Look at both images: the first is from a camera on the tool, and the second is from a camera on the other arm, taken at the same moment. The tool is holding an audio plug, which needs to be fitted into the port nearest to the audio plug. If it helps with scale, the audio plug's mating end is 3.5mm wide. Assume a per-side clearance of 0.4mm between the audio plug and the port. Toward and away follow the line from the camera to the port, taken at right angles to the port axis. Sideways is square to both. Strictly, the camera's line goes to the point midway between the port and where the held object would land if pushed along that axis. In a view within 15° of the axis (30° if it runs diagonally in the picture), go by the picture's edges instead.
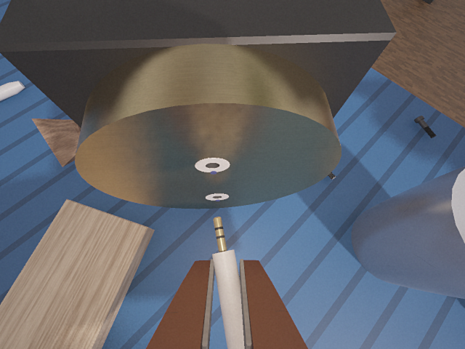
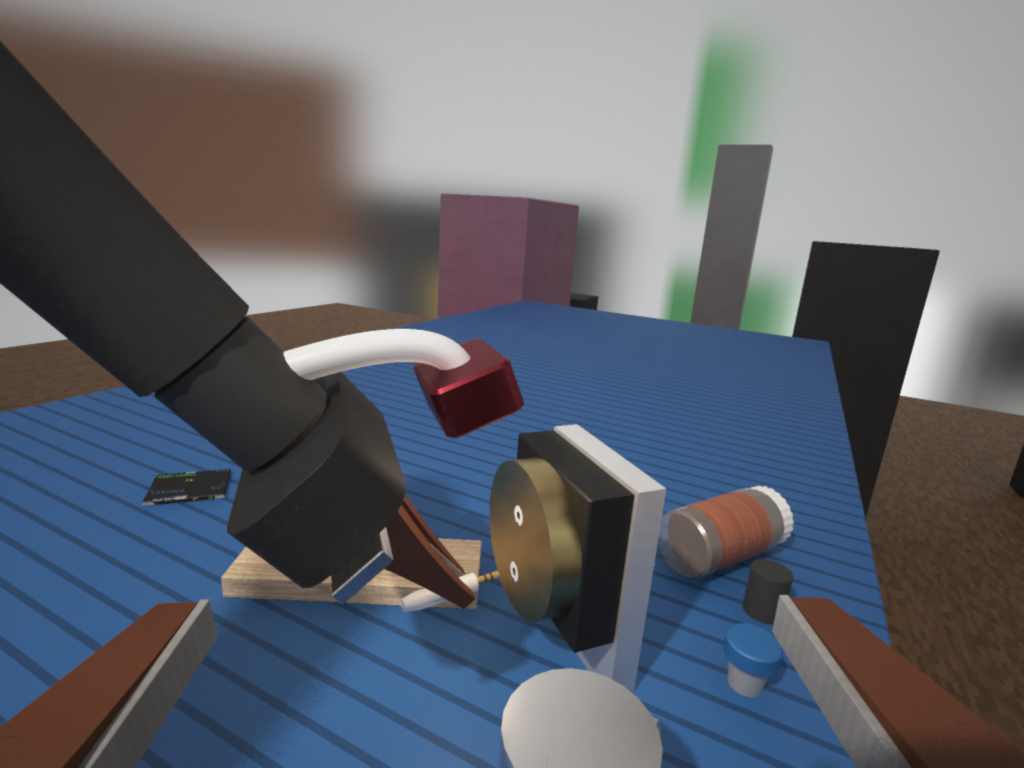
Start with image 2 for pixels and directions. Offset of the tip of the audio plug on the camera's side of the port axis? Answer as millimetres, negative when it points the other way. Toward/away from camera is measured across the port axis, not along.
-0.4
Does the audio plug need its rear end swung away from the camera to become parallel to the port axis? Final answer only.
yes
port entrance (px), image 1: (217, 197)
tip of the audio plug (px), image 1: (217, 217)
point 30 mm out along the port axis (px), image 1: (220, 271)
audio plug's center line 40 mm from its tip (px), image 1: (236, 326)
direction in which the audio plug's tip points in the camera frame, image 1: [-0.20, -0.92, 0.32]
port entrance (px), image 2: (514, 571)
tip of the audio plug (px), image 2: (498, 573)
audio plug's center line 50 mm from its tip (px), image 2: (407, 603)
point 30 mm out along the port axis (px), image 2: (460, 582)
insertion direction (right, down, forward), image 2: [0.92, -0.05, 0.38]
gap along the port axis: 8.9 mm
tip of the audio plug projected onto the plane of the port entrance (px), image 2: (513, 570)
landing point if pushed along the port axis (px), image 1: (216, 197)
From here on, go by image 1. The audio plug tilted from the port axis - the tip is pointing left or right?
left
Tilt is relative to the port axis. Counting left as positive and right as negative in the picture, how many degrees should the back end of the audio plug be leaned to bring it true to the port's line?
7°
